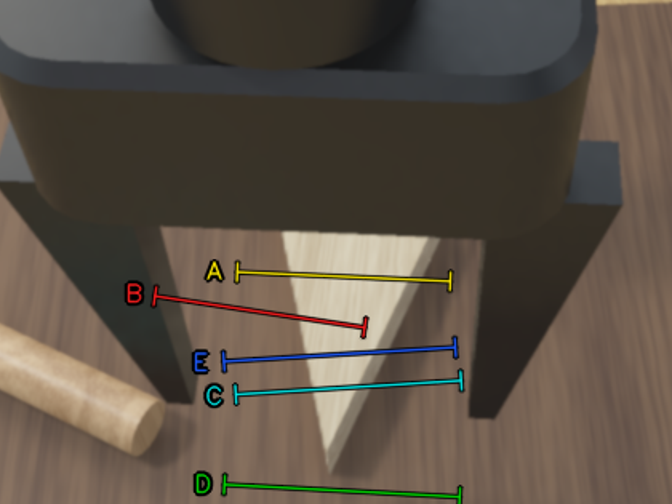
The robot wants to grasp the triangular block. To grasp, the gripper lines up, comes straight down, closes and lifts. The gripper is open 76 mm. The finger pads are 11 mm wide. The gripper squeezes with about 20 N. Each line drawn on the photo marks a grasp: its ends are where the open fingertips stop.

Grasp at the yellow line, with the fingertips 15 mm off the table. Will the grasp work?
Yes
